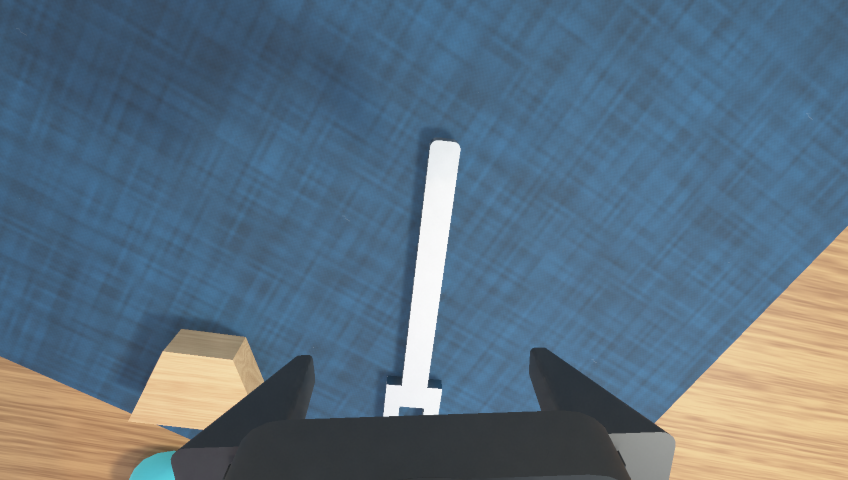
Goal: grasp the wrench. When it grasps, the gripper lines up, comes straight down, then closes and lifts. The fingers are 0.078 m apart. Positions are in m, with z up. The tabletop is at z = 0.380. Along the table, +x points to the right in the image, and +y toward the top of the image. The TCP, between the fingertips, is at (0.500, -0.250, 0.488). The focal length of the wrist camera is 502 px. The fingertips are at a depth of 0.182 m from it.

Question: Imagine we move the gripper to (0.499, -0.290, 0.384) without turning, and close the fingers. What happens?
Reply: It's held firmly, and lifts cleanly.

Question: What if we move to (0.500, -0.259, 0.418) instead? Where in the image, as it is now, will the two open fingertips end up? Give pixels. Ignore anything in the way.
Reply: (341, 298) and (497, 293)

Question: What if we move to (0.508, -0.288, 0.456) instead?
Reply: (351, 395) and (524, 389)

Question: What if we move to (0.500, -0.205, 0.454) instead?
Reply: (320, 219) and (519, 213)

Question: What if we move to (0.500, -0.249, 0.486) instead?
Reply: (315, 361) and (528, 354)
